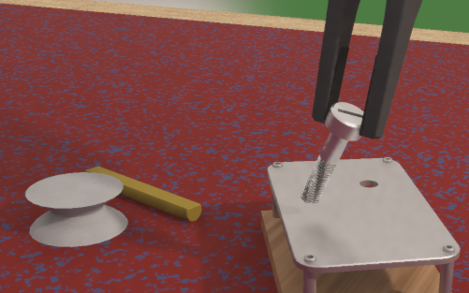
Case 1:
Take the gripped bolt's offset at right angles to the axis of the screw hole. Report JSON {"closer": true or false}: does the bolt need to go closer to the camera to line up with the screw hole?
{"closer": false}
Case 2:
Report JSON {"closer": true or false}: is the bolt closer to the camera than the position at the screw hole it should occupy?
{"closer": true}
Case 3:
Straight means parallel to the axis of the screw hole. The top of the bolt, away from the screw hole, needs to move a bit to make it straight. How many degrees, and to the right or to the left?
21° to the left
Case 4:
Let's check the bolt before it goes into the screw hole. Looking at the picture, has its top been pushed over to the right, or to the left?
Right
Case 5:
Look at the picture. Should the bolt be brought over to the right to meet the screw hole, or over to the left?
right
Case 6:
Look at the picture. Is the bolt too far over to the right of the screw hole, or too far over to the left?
left
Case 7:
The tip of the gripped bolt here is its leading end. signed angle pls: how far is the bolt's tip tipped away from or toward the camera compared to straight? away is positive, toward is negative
+14°
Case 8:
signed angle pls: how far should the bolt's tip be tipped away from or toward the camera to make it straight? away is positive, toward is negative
-14°
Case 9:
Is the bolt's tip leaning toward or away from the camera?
It's leaning away from the camera.
